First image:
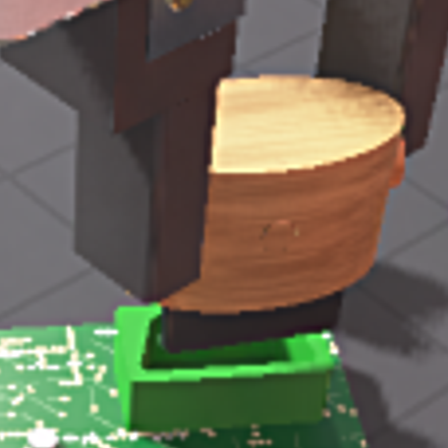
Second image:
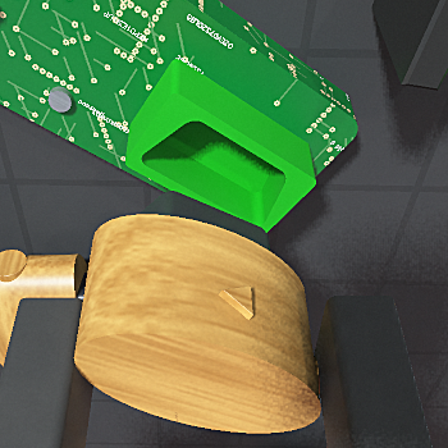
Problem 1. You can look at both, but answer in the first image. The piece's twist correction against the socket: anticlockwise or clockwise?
The twist correction is clockwise.
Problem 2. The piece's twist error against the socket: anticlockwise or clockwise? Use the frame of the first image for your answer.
The twist error is anticlockwise.
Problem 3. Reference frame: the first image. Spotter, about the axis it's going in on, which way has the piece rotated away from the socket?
Counterclockwise
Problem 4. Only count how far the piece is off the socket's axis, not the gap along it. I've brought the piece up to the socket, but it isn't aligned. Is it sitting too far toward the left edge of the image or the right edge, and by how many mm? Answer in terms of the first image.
The right edge, 2.3 mm
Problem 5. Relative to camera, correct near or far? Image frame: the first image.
Far
